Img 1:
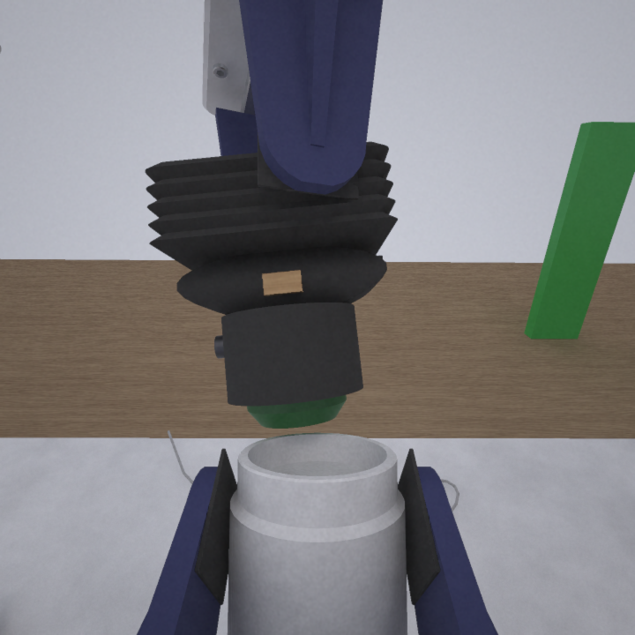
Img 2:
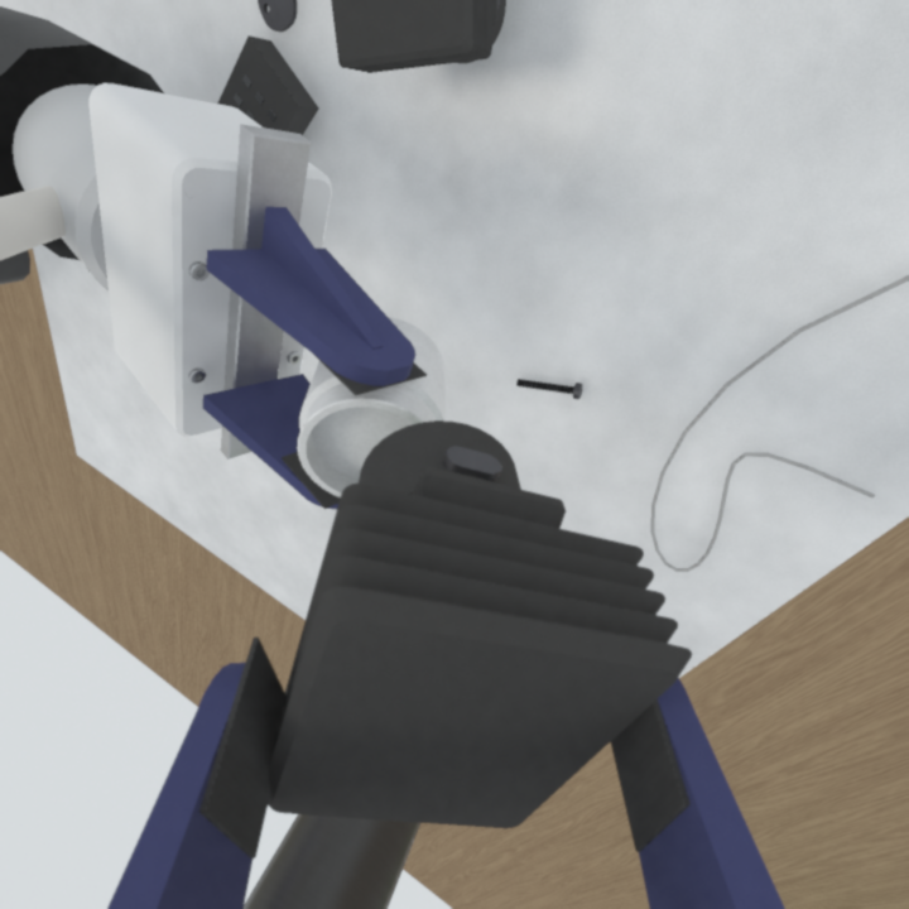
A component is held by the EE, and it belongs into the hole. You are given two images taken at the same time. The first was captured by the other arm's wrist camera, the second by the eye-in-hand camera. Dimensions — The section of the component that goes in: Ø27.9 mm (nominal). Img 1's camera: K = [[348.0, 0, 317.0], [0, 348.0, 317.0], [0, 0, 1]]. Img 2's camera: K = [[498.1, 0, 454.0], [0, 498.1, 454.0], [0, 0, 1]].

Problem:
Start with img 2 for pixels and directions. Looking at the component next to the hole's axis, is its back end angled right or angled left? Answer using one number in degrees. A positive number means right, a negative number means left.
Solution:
1
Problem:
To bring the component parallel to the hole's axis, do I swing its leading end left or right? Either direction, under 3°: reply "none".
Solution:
none
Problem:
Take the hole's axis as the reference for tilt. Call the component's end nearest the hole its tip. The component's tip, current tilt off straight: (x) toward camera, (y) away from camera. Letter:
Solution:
y
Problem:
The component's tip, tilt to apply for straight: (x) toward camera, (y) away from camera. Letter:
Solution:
x
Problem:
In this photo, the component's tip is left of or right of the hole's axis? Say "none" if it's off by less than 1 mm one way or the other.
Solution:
Right
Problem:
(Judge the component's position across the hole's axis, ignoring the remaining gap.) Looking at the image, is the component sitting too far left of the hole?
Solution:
No
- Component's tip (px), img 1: [298, 419]
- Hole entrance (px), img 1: [317, 451]
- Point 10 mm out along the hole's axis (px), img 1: [317, 407]
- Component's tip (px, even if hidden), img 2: [438, 469]
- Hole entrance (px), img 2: [369, 457]
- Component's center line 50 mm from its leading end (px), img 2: [445, 649]
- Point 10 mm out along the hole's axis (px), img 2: [364, 485]
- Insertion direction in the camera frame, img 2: [-0.02, -0.66, 0.75]
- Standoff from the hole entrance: 3.9 mm
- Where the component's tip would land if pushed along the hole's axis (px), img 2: [438, 458]
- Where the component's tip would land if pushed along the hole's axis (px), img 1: [298, 433]
